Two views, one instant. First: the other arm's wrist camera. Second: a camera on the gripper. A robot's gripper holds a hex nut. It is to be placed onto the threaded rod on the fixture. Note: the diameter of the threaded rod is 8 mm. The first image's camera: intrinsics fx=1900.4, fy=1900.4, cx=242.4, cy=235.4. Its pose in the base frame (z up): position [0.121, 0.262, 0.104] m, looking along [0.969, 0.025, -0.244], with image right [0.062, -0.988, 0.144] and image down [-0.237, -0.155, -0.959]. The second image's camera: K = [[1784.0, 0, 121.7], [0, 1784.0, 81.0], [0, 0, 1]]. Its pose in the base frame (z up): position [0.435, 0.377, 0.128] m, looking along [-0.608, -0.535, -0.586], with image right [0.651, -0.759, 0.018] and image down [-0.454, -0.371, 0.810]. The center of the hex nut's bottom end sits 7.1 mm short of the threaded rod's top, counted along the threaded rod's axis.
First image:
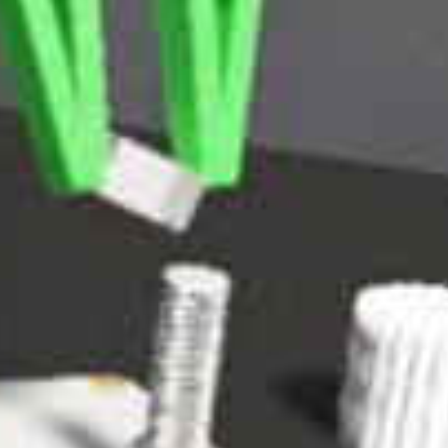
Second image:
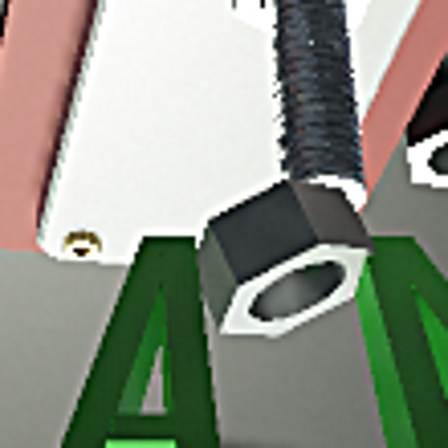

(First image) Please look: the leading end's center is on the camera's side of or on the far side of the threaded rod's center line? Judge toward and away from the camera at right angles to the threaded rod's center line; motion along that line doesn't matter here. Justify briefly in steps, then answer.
The first image: leading end at [127, 205], threaded rod at [196, 275]
The second image: leading end at [265, 224], threaded rod at [324, 199]
Let g be the gap along the axis, d the offset away from the first image's camera, and s the offset to the right in the first image
s ≈ -9.5 mm
In the first image it looks 7.3 mm out along the axis: 0.96 g + 0.27 d + 0.01 s = 7.3
In the second image it looks -5.2 mm across the axis (right is positive): 0.71 d + 0.71 s = -5.2
Solving: g = 7.1 mm, d = 2.2 mm
Final answer: far side
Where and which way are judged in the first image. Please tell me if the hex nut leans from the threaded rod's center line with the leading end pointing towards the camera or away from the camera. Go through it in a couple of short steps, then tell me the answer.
If it were straight, the hex nut would be seen about 76° from end-on
It's seen about 87° from end-on
Its back end leans 87 - 76 = 11° away from the camera, so its leading end points towards the camera
Final answer: towards
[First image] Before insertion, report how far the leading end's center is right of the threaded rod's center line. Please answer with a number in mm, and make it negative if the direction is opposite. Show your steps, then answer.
Leading end at [127, 205], threaded rod at [196, 275]
Gap along the axis ≈ 7.1 mm
Pushed straight on, it lands at [120, 260]
Its miss has a component of 77.9 px left
Scale that way ≈ 8.22 px/mm
Offset = 77.9 / 8.22 = 9.5 mm
Final answer: -9.5
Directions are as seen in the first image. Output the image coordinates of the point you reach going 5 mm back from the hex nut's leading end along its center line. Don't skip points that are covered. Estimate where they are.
[145, 167]
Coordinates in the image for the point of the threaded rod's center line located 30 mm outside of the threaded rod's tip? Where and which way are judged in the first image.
[232, 32]
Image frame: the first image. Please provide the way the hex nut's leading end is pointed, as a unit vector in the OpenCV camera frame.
[-0.43, 0.90, 0.04]
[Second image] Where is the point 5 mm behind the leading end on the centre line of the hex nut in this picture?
[289, 273]
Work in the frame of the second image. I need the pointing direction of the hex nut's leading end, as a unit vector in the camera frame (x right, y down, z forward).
[-0.36, -0.77, 0.52]
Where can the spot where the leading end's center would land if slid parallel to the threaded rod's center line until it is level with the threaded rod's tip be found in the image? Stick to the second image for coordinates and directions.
[260, 155]
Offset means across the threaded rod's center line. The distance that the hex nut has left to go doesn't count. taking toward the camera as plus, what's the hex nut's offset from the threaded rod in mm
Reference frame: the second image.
+8.1 mm
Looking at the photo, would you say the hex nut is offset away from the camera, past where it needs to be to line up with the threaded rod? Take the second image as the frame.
No
